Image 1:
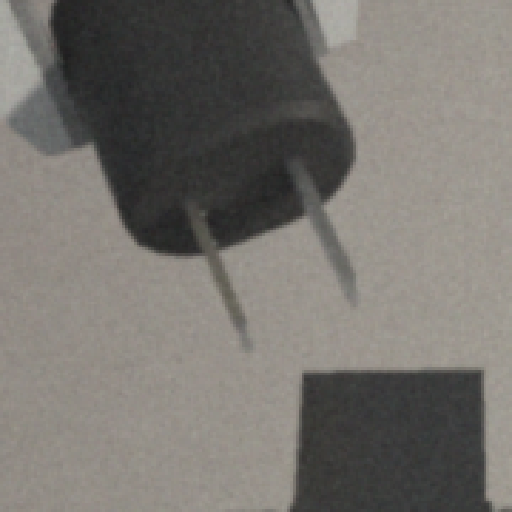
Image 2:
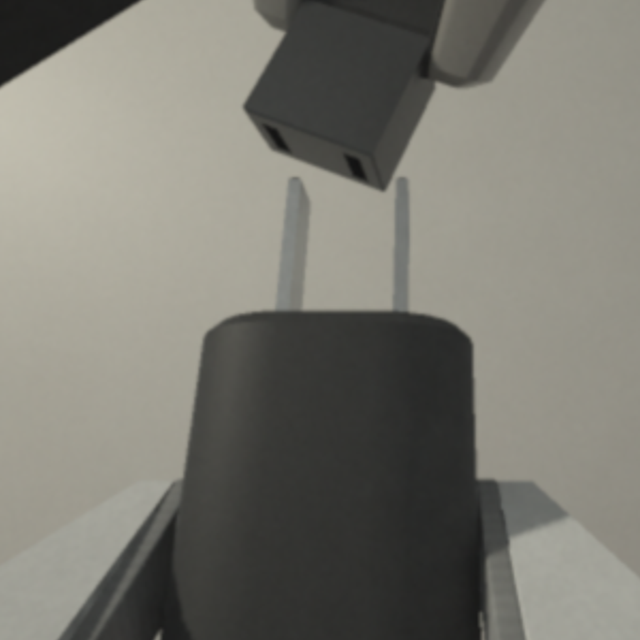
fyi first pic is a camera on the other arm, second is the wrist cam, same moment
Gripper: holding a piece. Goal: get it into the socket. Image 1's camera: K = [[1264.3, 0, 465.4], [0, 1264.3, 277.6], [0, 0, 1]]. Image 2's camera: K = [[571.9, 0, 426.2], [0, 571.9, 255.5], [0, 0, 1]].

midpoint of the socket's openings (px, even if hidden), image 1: [395, 393]
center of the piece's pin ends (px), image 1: [301, 317]
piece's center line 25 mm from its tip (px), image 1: [226, 149]
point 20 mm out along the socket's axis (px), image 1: [397, 248]
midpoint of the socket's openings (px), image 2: [316, 153]
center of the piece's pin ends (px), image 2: [351, 188]
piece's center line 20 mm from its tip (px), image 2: [343, 348]
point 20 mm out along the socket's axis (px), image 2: [249, 279]
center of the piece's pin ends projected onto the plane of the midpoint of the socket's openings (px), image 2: [370, 150]
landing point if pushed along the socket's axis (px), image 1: [298, 361]
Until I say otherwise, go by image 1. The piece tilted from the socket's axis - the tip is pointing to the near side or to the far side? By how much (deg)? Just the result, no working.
1° to the far side
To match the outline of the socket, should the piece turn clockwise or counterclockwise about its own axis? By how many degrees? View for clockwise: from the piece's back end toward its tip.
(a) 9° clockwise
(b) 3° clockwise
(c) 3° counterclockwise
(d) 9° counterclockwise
c
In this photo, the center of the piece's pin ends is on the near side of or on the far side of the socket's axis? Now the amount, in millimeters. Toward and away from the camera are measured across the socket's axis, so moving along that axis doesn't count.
6.5 mm to the near side
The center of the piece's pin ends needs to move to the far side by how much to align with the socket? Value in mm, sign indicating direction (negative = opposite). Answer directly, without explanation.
6.5
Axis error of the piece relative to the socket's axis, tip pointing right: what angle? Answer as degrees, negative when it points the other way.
24
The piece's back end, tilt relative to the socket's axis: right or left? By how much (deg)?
24° left
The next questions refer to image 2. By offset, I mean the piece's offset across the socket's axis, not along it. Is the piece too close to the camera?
Yes.
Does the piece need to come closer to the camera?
No.
